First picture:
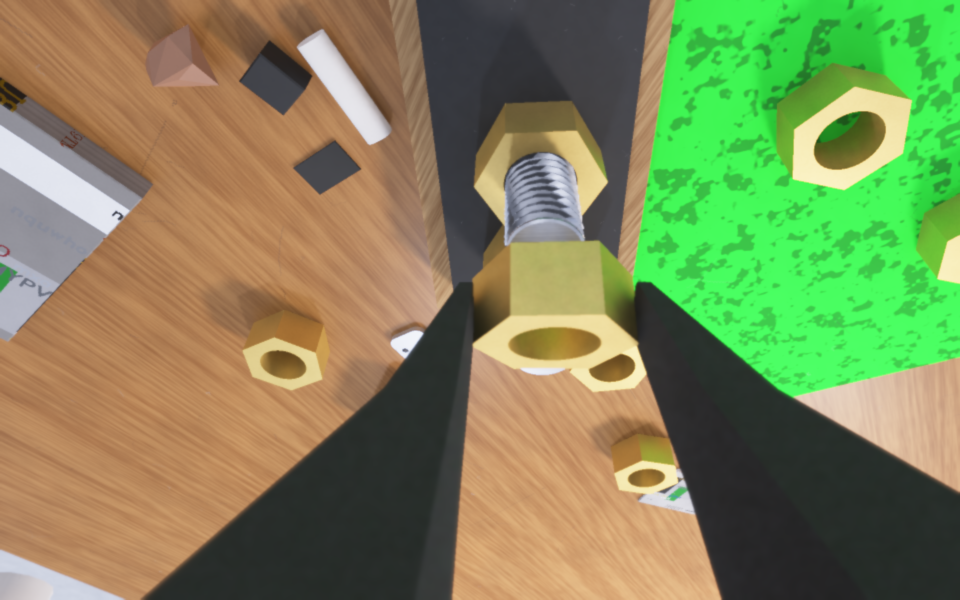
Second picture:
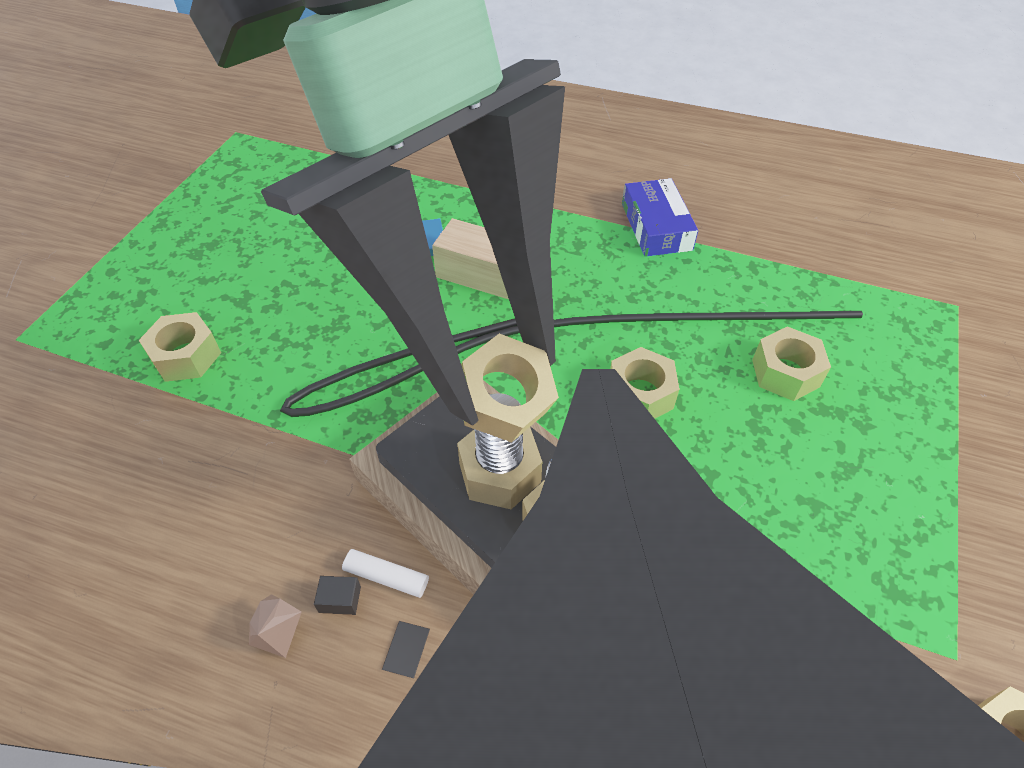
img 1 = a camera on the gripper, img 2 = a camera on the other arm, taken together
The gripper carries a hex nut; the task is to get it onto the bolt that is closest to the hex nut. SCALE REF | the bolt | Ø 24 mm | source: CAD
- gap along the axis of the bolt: 10.6 mm

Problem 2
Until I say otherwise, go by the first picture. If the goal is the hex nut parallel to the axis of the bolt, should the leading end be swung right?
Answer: no

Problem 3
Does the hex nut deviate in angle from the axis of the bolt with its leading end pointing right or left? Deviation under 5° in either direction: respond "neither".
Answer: neither
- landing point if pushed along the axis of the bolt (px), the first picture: (549, 251)
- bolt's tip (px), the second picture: (498, 412)

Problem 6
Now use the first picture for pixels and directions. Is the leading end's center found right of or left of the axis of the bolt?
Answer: right

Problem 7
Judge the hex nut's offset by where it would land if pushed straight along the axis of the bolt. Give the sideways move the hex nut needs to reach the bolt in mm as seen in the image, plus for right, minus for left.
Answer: -1.3 mm

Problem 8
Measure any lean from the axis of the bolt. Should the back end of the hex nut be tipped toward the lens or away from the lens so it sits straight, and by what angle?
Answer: Toward the lens, 20°
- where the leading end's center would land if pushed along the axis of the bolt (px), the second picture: (500, 410)
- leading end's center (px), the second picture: (500, 396)
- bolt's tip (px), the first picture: (545, 251)
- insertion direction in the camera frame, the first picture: [0.03, -0.69, 0.72]
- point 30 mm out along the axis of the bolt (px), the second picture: (497, 371)
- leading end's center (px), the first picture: (551, 276)
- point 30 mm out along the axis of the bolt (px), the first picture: (550, 327)
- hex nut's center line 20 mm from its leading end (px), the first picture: (554, 343)

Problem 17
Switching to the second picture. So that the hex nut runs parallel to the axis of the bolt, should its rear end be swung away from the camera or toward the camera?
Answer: away
